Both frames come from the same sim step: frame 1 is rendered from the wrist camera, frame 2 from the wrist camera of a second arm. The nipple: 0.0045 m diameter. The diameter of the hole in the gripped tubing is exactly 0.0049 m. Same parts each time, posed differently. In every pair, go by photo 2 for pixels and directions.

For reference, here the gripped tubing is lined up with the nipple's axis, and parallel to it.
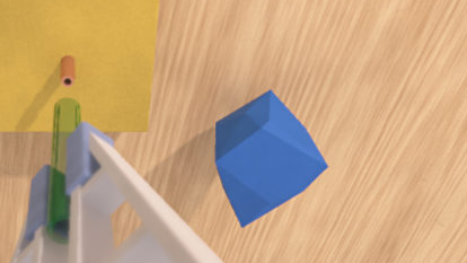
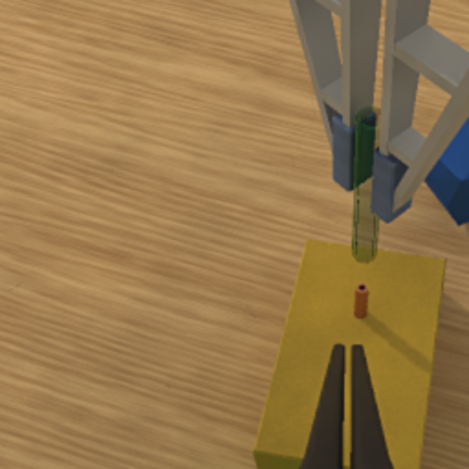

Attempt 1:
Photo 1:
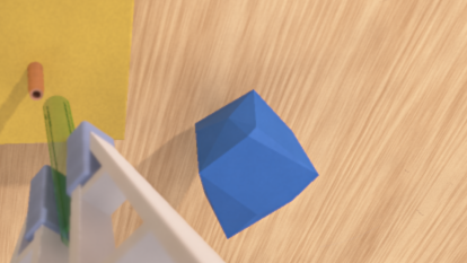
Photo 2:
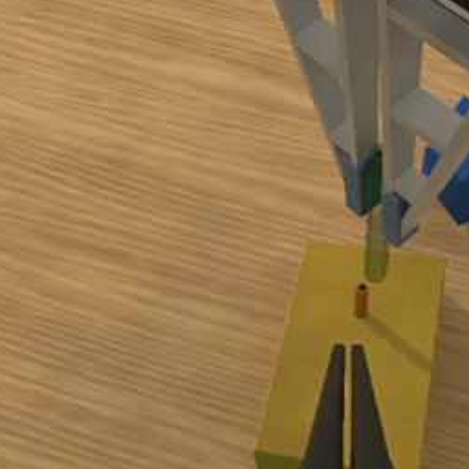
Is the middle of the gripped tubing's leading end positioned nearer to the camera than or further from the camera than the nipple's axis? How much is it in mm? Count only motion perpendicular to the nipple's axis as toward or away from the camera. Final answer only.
Further, 5 mm

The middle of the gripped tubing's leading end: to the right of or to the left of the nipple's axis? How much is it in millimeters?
Right, 4 mm
